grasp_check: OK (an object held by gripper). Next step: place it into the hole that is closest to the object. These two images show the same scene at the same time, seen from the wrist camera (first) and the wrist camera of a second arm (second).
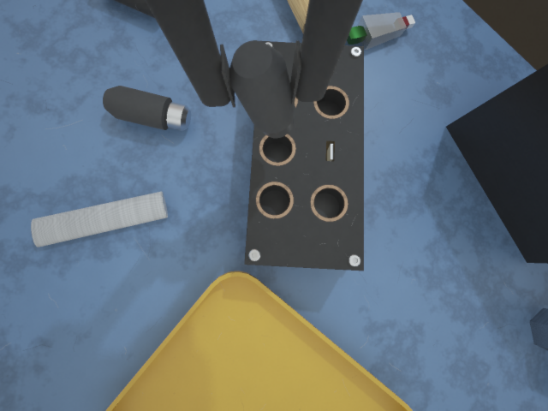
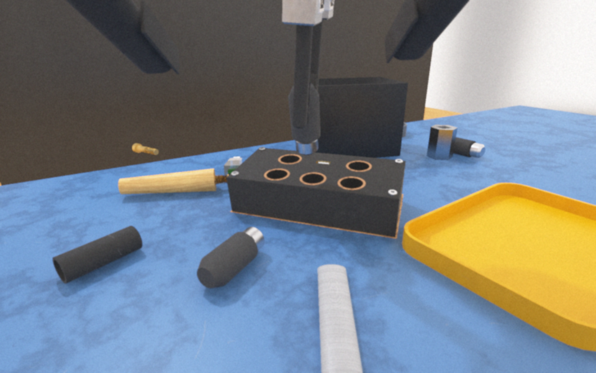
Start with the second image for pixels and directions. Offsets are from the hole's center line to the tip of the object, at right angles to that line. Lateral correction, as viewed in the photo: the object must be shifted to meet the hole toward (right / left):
Right
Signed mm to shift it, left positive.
-3.7 mm
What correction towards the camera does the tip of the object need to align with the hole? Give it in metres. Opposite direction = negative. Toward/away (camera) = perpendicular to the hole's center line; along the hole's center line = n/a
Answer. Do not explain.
0.0007
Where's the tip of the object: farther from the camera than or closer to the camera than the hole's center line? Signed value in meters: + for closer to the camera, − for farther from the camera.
-0.0007
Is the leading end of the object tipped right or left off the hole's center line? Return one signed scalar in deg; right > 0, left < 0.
1
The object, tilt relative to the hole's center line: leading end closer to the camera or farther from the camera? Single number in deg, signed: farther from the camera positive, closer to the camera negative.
11
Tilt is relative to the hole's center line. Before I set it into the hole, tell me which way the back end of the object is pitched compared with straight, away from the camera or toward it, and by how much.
Toward the camera by 11°
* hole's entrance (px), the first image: (277, 148)
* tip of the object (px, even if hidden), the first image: (277, 124)
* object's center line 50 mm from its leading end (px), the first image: (253, 63)
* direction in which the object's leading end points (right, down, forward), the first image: [0.17, 0.14, 0.97]
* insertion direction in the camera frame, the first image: [-0.01, 0.17, 0.99]
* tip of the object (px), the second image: (307, 150)
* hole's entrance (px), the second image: (312, 178)
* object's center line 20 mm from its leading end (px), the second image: (305, 128)
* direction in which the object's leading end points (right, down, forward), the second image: [0.07, 0.77, 0.63]
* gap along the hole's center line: 0.0240 m
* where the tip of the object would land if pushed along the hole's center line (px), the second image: (308, 178)
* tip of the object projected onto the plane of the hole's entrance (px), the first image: (277, 142)
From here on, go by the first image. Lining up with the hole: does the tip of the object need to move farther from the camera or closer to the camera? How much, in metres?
closer, 0.0038 m
